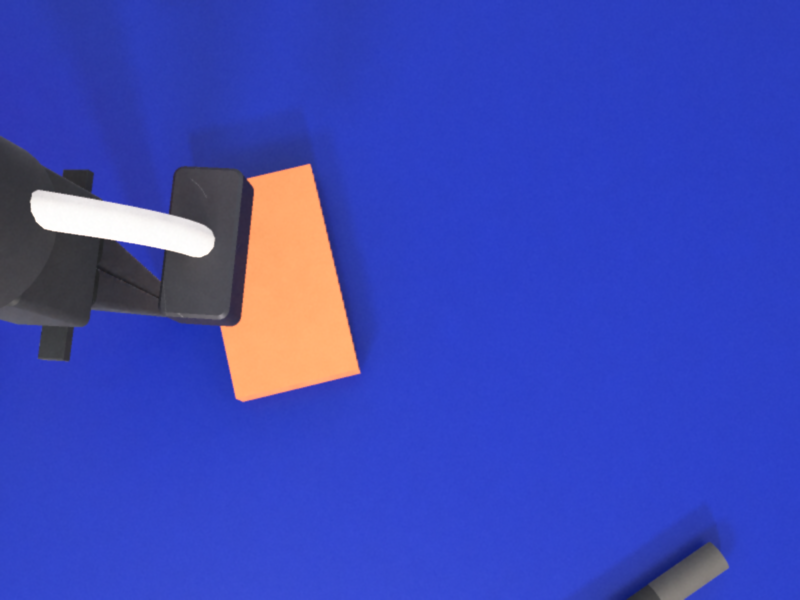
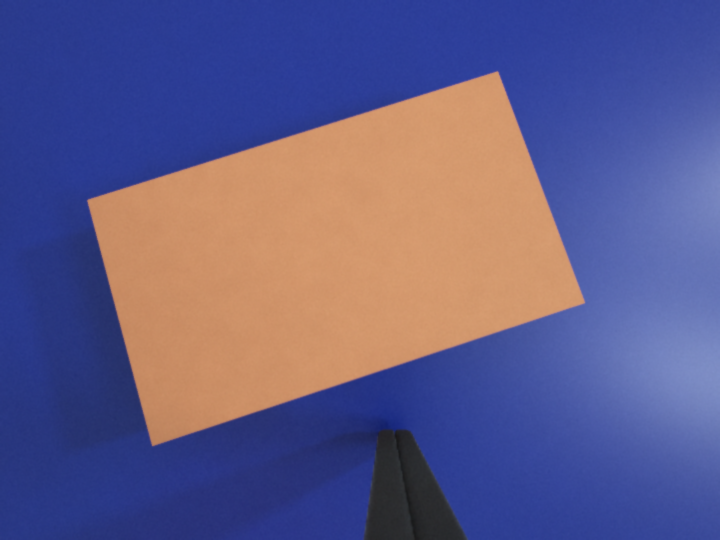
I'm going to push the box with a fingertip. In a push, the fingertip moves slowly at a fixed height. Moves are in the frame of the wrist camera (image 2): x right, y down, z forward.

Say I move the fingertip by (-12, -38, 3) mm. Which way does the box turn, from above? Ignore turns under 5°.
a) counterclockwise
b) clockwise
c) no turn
c
